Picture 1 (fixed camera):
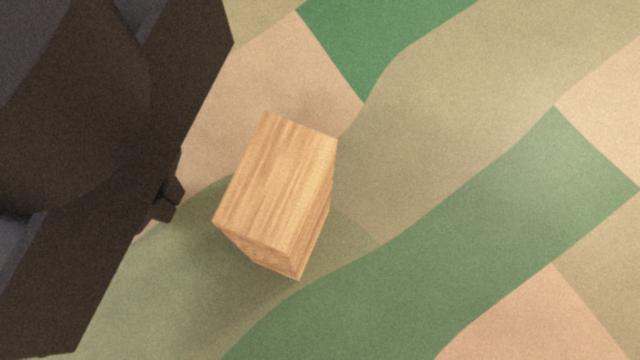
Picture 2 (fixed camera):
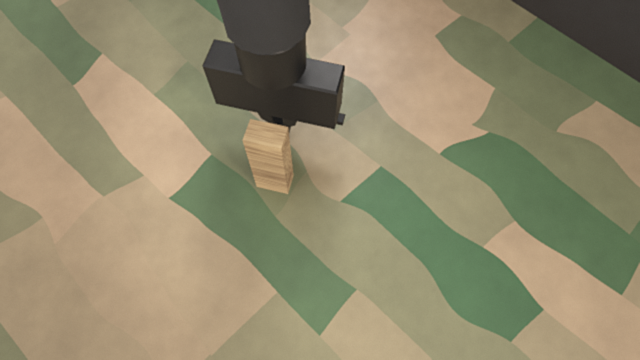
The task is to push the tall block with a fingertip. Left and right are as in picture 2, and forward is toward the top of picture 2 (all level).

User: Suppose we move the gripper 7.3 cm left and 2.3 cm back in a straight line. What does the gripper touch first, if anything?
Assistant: The tall block
